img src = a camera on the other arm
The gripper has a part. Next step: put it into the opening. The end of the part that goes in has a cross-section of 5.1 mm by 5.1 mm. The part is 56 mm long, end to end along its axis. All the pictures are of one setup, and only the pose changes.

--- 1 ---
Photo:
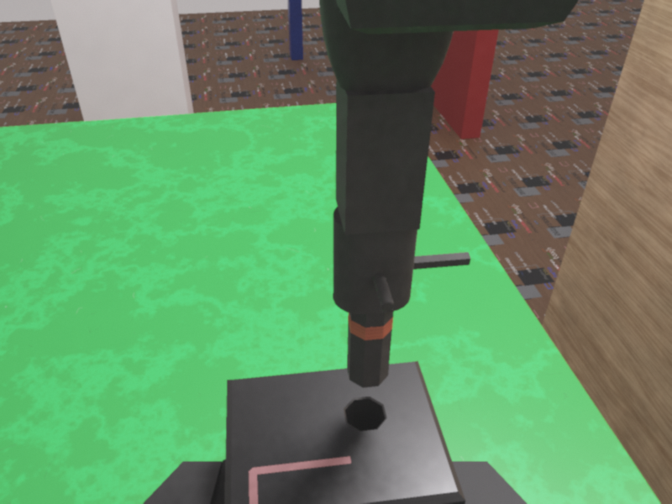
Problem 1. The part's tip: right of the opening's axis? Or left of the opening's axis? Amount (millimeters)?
0.0 mm

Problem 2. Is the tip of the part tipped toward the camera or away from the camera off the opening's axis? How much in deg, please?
0°

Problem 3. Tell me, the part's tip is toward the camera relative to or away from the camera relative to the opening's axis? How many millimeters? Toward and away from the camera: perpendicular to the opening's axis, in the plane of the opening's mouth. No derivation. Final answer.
0.0 mm

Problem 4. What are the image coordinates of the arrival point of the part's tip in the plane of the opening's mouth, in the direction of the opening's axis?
[365, 413]

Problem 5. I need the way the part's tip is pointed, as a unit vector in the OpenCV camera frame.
[0.00, 0.81, 0.59]

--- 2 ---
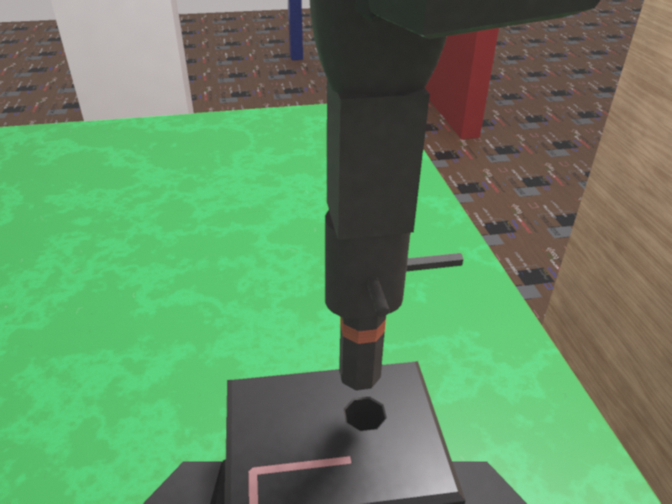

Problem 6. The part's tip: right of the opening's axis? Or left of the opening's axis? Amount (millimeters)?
1.0 mm left

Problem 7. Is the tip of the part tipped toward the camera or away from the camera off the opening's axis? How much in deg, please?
1° away

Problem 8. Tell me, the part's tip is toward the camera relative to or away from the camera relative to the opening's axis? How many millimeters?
0.8 mm toward

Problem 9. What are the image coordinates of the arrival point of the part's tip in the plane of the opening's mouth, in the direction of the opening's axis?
[357, 417]

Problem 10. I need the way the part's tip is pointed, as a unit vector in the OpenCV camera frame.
[-0.01, 0.80, 0.61]

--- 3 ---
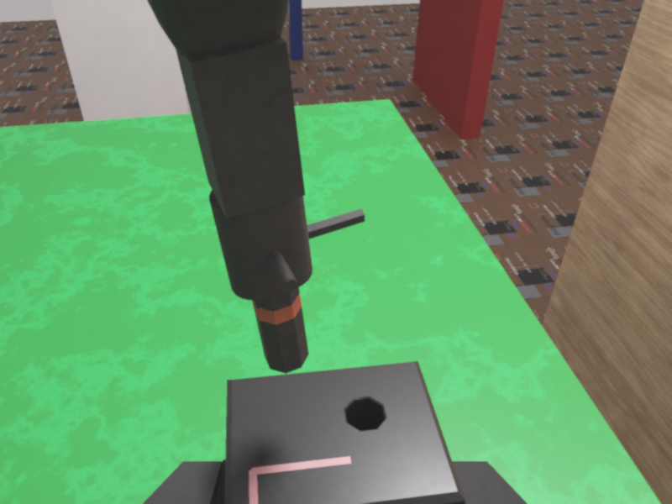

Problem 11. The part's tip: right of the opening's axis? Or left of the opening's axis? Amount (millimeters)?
10.2 mm left

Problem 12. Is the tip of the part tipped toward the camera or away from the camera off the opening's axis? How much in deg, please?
3° away

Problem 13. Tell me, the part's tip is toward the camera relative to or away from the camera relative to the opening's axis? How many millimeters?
1.6 mm toward

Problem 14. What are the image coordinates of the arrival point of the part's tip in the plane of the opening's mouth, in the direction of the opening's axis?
[291, 423]

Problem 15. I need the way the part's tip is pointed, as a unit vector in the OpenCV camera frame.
[0.07, 0.78, 0.63]

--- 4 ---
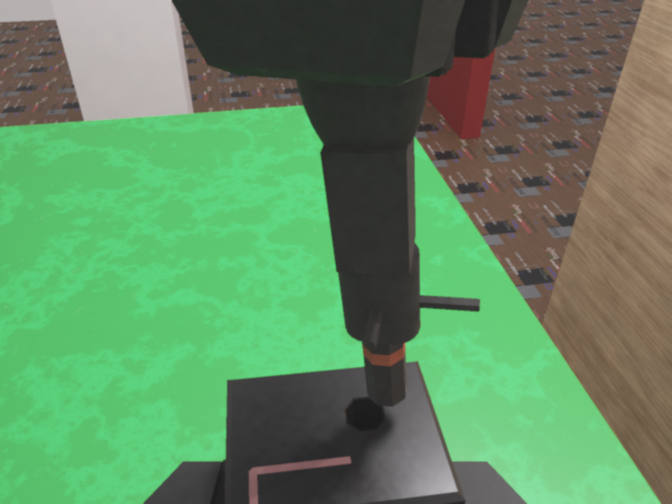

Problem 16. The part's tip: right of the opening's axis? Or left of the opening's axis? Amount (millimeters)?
2.8 mm right

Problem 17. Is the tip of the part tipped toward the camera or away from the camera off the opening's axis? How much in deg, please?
4° away

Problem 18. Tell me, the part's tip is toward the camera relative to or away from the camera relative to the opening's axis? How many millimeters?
0.6 mm away

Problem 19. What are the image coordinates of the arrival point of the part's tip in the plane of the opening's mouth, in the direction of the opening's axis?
[385, 411]

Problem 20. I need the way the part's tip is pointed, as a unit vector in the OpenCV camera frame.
[0.10, 0.76, 0.64]

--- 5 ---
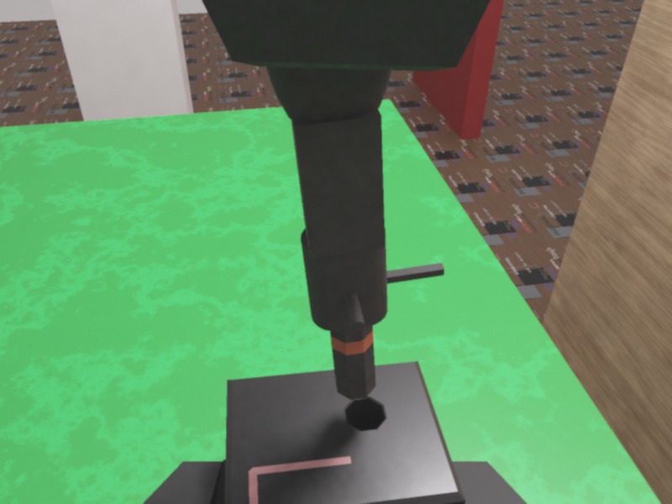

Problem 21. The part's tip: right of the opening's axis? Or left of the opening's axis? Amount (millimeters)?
1.5 mm left

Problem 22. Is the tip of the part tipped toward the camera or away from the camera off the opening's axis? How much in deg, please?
1° away

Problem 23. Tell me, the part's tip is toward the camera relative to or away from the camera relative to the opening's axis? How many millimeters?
0.4 mm toward

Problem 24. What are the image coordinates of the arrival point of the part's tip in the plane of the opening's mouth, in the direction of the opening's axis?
[354, 415]

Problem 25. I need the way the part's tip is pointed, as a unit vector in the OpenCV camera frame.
[0.08, 0.79, 0.61]

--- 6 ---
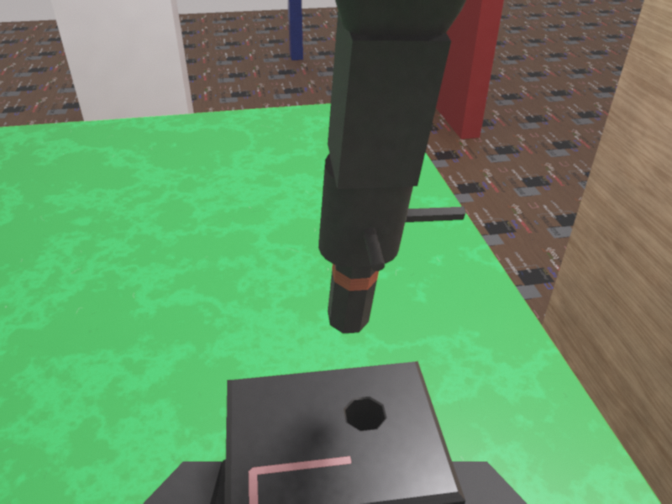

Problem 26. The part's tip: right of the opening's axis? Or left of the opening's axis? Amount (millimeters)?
2.8 mm left

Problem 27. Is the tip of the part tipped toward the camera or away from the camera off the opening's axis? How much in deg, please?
10° away

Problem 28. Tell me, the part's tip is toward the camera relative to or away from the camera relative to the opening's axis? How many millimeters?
2.9 mm away

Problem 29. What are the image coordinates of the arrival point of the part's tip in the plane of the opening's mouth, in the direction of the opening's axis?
[345, 395]

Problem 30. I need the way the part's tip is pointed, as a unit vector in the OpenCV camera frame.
[-0.08, 0.69, 0.72]

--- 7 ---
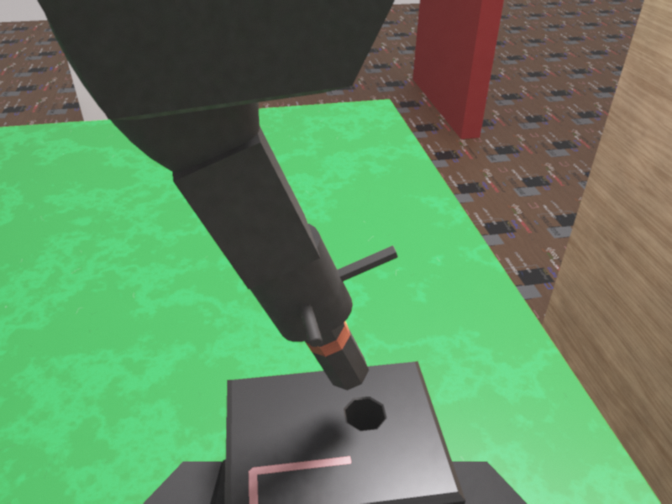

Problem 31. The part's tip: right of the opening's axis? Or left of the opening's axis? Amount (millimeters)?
2.3 mm left

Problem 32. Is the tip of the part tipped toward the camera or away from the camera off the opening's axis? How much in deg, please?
12° away

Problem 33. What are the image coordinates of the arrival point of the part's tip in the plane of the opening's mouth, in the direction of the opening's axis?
[348, 412]

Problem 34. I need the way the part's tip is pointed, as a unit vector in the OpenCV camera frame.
[0.31, 0.65, 0.70]

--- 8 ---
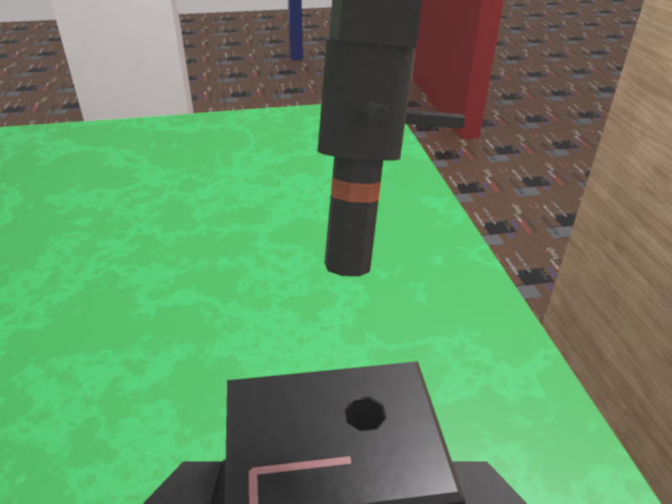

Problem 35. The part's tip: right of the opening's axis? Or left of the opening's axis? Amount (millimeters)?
3.0 mm left

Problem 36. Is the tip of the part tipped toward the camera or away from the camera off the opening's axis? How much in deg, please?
18° toward

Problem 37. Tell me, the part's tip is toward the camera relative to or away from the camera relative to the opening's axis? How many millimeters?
0.9 mm away

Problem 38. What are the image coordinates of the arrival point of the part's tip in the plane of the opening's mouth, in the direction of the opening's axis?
[343, 406]

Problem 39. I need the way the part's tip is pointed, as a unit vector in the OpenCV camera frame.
[-0.09, 0.94, 0.32]
